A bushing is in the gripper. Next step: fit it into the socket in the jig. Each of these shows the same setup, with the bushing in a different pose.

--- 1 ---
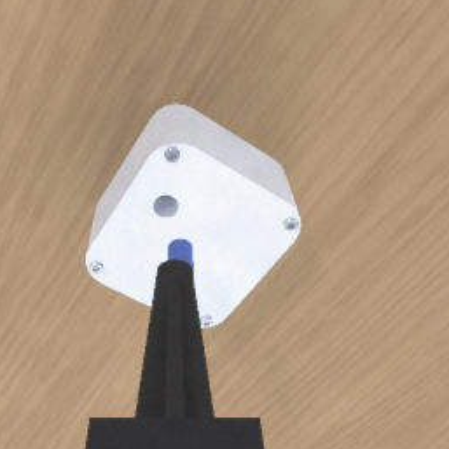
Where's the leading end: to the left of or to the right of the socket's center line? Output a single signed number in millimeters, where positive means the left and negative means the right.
-4.4
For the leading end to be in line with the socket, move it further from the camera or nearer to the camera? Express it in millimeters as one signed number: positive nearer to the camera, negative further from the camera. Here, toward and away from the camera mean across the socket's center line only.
2.1
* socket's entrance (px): x=165, y=206
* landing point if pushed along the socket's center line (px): x=179, y=212
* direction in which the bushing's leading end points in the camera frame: [0.00, -0.68, 0.74]
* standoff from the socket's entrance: 21.4 mm

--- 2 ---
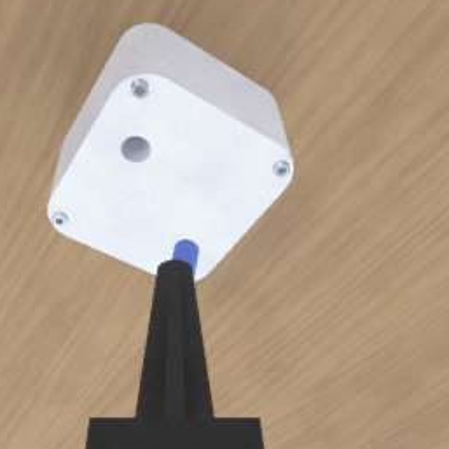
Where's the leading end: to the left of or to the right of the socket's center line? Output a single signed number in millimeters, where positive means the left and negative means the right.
-14.7
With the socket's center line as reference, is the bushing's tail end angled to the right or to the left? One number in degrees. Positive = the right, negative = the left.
-8
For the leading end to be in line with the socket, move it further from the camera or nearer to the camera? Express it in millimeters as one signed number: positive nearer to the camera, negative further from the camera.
27.0
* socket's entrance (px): x=136, y=149
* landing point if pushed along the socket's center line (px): x=185, y=226
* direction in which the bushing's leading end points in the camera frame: [0.13, -0.66, 0.73]
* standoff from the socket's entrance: 10.7 mm

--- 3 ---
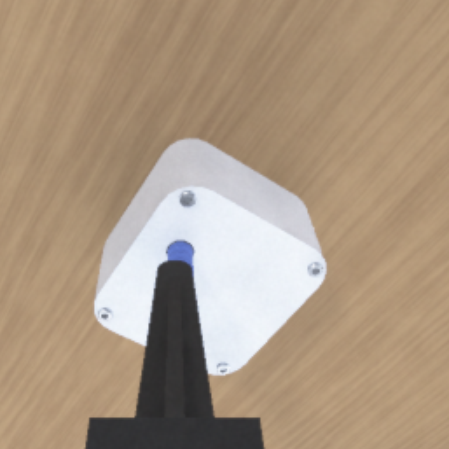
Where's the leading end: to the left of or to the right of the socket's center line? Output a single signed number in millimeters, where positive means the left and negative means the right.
0.0
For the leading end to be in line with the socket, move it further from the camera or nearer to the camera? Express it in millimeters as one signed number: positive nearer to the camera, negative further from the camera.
0.0
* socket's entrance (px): x=180, y=252
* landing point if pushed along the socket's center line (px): x=180, y=252
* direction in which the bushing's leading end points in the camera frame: [0.00, -0.60, 0.80]
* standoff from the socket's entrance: 0.3 mm

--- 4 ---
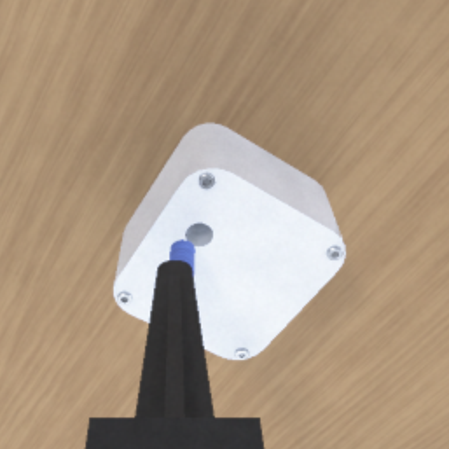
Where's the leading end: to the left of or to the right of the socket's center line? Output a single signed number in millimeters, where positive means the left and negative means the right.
5.0
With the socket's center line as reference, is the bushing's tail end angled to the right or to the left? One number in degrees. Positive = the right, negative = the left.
-1
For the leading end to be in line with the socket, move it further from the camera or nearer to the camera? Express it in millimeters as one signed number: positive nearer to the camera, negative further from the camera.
2.4
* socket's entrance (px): x=199, y=234
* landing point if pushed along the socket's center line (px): x=182, y=241
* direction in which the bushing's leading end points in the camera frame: [0.05, -0.65, 0.76]
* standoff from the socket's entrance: 4.5 mm

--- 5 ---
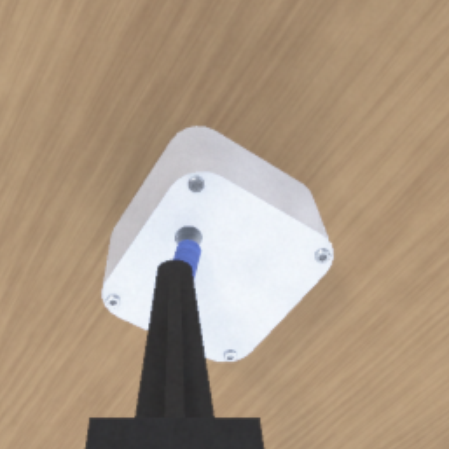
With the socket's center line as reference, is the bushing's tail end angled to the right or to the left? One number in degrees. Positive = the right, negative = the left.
-11
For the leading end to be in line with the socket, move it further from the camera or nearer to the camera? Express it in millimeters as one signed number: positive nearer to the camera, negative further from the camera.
1.3
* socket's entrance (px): x=188, y=237
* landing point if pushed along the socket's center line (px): x=188, y=241
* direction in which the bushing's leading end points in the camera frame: [0.19, -0.66, 0.73]
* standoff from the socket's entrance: 4.5 mm
